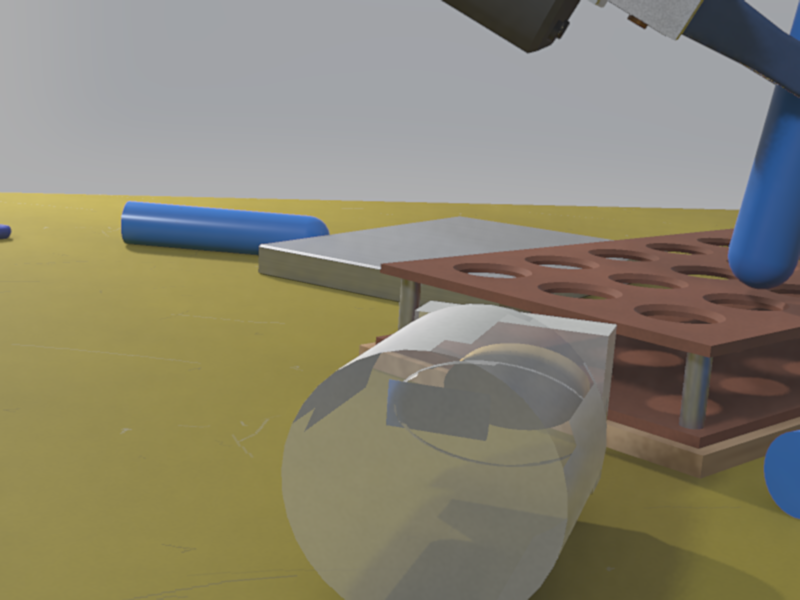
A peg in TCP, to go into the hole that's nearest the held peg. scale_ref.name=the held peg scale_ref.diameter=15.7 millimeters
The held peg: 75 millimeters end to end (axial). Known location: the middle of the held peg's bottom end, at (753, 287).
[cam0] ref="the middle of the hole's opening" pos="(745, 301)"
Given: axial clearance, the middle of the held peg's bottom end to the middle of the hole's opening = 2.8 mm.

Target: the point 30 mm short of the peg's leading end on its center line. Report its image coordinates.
(790, 161)

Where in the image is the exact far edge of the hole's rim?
(746, 295)

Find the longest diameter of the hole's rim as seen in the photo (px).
75 px

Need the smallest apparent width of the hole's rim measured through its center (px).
13 px

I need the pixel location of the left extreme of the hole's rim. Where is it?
(708, 297)

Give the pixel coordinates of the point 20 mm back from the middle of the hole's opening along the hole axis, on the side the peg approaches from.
(756, 215)

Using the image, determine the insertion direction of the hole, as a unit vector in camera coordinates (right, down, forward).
[-0.07, 0.98, 0.20]

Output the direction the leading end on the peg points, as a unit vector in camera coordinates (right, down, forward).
[-0.20, 0.95, 0.25]

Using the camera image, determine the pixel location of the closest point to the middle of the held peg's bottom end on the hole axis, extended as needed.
(747, 289)

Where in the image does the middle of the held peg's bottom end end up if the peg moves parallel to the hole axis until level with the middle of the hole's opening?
(752, 299)

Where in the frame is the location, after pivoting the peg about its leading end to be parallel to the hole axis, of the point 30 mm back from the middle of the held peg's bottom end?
(770, 158)

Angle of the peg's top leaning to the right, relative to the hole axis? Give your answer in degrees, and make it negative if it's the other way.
9

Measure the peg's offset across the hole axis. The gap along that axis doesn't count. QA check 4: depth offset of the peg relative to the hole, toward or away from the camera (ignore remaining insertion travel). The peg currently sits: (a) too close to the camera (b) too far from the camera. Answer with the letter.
b

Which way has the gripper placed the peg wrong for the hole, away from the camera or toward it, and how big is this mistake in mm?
Away from the camera, 4.4 mm.

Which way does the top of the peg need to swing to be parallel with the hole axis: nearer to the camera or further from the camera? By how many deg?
further, 1°
